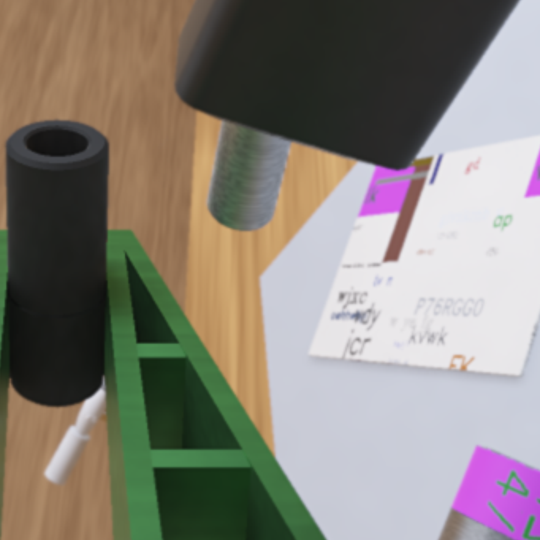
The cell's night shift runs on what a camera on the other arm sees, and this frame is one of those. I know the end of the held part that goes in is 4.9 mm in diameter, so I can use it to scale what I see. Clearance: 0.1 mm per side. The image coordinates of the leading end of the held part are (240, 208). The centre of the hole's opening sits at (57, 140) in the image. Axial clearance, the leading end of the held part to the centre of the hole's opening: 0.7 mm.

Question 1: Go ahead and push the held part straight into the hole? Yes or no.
No. Tilt the held part's back end 4° left and 14° away from the camera, pivoting on its tip. Shift the held part 14.0 mm left and 10.9 mm away from the camera. Then guide it straight in.

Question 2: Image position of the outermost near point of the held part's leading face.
(240, 232)

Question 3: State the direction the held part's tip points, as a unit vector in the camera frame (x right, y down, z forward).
[-0.06, 0.75, 0.66]

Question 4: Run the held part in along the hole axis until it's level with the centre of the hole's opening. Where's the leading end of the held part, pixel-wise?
(239, 216)

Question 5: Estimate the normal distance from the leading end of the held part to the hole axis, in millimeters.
17.8 mm
